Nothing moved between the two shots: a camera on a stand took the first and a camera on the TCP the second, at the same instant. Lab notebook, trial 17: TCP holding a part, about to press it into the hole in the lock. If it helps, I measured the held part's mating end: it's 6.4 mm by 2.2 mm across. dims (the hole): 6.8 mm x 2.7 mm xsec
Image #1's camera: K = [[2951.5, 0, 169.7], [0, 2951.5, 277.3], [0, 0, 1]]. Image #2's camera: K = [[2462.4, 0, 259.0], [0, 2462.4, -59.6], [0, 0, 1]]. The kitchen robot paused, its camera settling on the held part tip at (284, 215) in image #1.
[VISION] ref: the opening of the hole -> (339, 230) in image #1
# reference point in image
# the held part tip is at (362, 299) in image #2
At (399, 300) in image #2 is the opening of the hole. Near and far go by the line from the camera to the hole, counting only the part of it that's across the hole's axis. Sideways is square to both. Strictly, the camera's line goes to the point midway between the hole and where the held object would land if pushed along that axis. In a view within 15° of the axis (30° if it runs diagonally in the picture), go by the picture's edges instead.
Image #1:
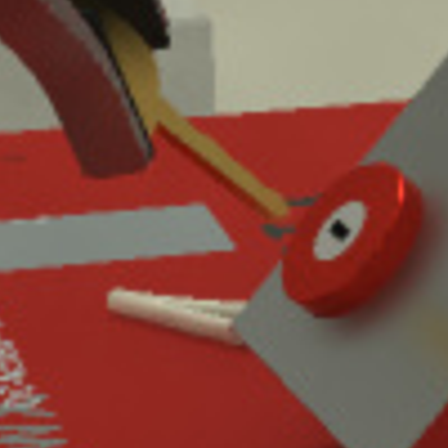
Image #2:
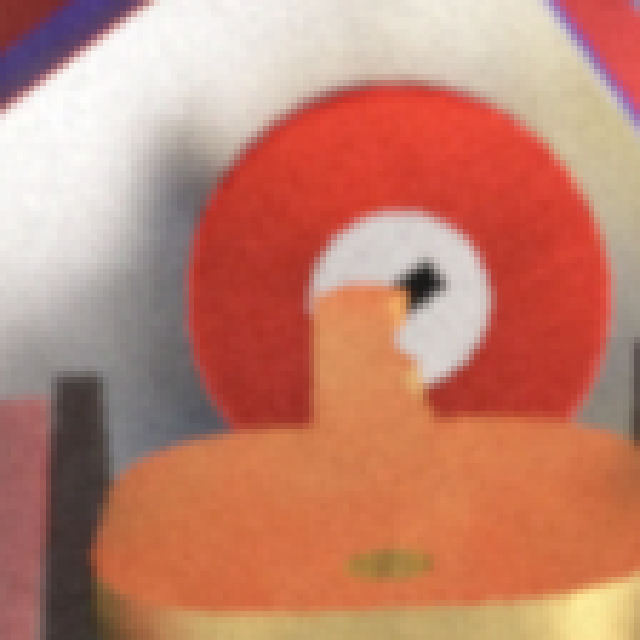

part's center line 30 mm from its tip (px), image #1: (164, 119)
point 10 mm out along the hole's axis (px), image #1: (300, 199)
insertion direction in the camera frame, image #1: [0.72, 0.54, 0.45]
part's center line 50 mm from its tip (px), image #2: (387, 566)
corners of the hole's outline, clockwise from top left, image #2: (349, 313), (427, 256), (450, 286), (372, 343)
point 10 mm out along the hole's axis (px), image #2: (408, 332)
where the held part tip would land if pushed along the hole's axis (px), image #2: (355, 265)
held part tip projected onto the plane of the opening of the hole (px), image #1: (328, 249)

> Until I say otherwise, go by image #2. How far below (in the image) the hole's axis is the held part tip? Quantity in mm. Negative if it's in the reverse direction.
-2.4

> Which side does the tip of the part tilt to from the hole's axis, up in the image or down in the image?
up

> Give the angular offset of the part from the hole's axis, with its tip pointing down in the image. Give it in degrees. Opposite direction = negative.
-1.6

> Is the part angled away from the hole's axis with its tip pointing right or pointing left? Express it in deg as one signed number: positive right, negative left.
1.1

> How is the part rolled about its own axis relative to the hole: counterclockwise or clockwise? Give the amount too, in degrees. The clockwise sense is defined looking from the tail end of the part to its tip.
clockwise, 33.1°

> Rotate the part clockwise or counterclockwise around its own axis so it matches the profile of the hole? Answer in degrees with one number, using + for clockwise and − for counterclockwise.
-33.1
